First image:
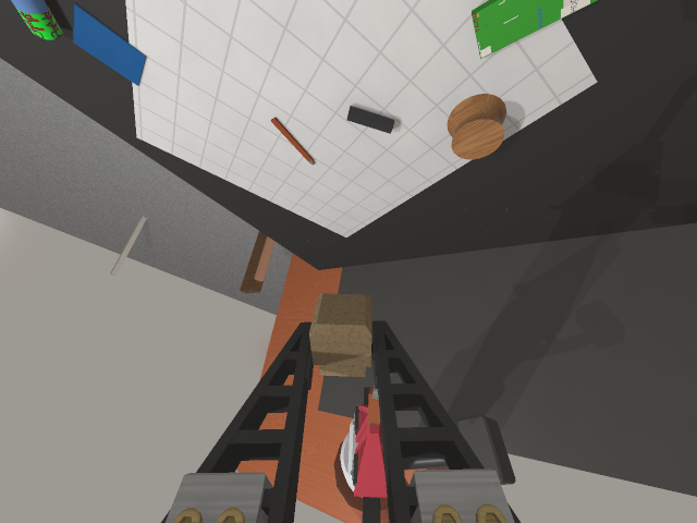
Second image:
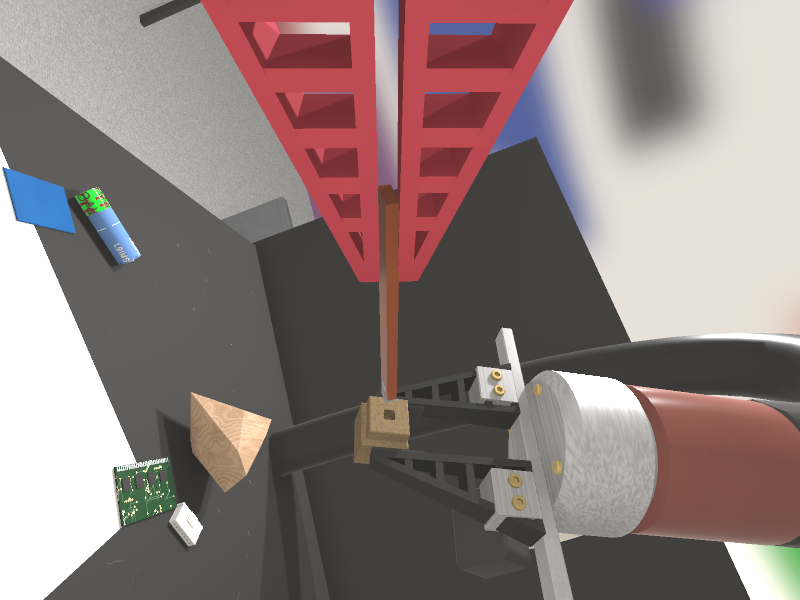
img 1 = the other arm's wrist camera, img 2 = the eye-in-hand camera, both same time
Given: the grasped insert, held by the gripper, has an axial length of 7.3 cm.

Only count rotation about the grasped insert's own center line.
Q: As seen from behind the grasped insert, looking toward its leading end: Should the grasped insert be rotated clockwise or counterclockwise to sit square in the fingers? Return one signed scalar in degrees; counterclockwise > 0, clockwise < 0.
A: -14
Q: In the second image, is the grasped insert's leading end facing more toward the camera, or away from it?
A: Away
